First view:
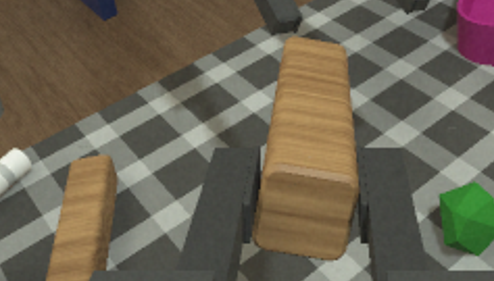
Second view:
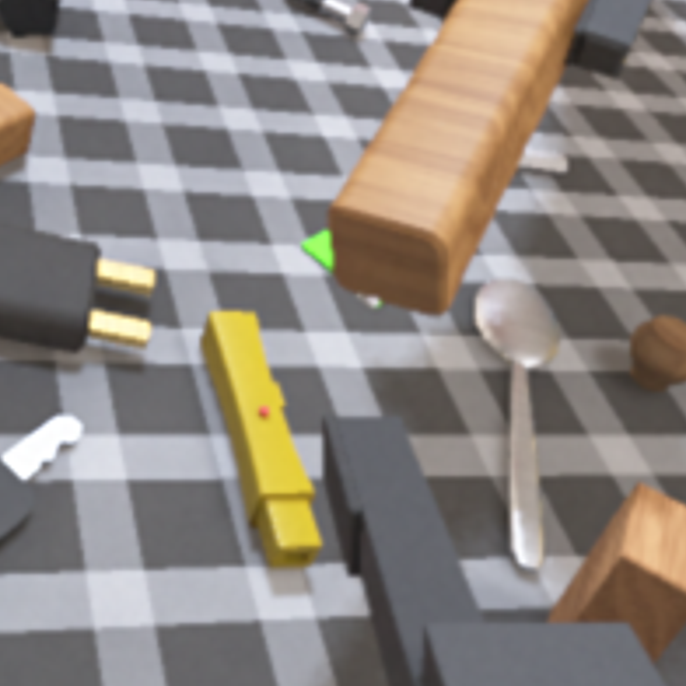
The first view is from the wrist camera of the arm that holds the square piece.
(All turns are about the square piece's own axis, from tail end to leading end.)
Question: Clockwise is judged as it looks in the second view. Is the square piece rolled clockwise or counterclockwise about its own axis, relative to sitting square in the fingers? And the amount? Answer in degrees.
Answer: Counterclockwise, 11°
